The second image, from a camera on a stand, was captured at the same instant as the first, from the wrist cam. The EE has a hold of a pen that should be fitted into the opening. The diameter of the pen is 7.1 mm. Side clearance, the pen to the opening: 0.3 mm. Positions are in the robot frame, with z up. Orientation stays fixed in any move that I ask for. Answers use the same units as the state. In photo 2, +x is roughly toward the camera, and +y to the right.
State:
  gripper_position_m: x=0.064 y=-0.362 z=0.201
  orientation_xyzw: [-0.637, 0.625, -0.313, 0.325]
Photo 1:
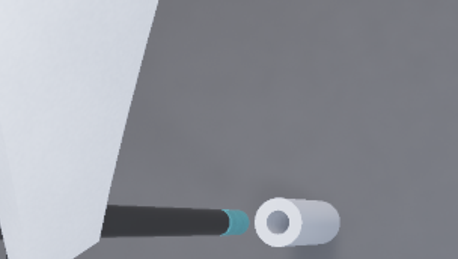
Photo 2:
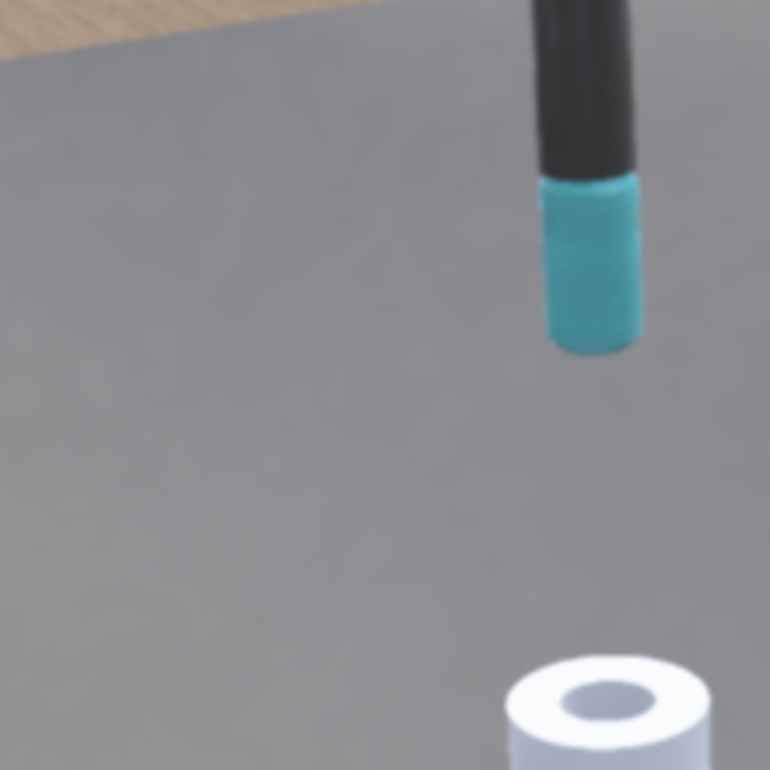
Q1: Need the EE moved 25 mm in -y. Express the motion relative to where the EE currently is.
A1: x=0.000 y=-0.025 z=0.000
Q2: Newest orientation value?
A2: [-0.637, 0.625, -0.313, 0.325]
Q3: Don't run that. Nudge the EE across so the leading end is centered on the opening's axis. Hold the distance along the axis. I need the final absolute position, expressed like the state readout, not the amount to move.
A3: x=0.064 y=-0.362 z=0.201
